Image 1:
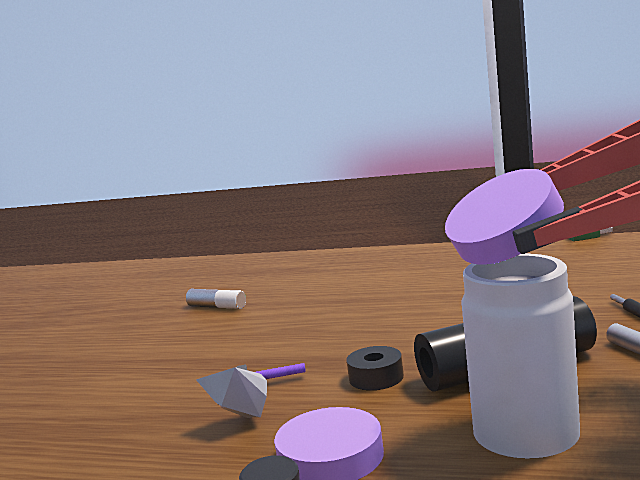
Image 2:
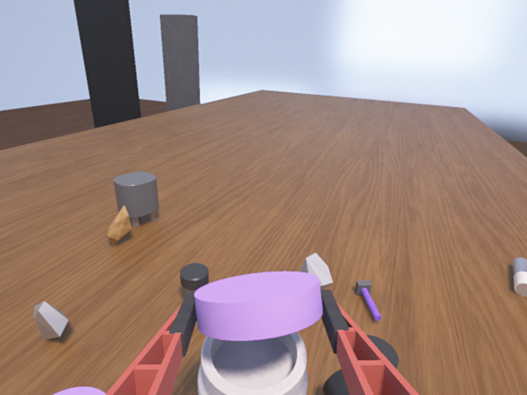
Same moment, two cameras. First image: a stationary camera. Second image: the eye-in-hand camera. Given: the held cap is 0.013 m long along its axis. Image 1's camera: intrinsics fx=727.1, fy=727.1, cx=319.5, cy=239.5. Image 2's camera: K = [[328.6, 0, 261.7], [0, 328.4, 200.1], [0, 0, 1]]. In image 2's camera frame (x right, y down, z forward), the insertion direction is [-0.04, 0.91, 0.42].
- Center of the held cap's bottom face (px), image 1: (509, 226)
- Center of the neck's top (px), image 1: (513, 267)
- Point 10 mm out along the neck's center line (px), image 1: (512, 245)
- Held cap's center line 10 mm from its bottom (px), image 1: (499, 209)
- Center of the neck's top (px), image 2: (254, 348)
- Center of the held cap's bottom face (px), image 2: (260, 316)
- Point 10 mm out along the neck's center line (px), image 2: (255, 331)
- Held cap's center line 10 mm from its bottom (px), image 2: (257, 291)
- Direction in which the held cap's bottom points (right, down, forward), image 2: [0.11, 0.99, -0.03]
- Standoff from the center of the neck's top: 18.2 mm
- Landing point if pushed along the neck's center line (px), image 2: (258, 348)
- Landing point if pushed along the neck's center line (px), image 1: (512, 266)

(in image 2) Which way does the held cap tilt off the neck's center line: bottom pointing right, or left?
Right

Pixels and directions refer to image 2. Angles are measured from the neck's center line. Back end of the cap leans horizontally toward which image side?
Left

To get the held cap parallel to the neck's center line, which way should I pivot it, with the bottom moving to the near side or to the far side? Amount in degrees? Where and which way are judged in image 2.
Far side, 26 degrees

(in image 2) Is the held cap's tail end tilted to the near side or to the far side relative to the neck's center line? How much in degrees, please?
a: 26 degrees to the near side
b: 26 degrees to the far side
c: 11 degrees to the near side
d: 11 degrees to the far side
b
